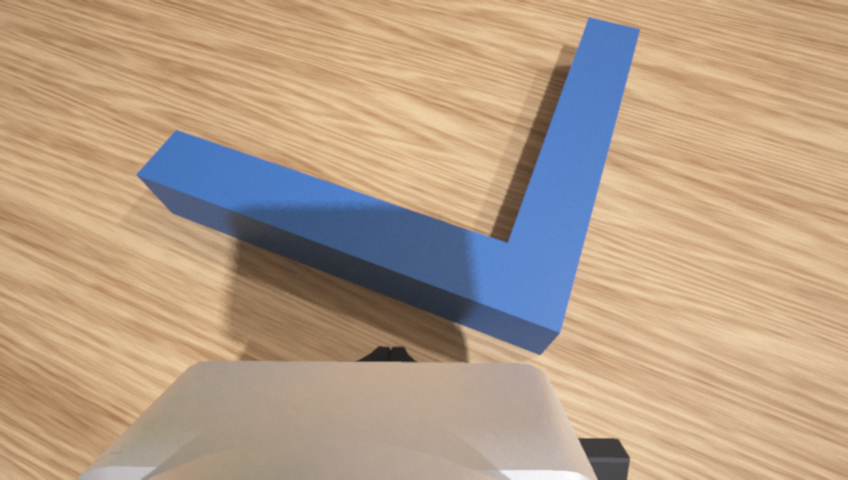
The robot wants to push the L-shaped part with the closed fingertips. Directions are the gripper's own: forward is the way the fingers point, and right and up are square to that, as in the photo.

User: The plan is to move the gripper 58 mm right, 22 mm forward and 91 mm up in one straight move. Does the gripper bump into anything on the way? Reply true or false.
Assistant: true
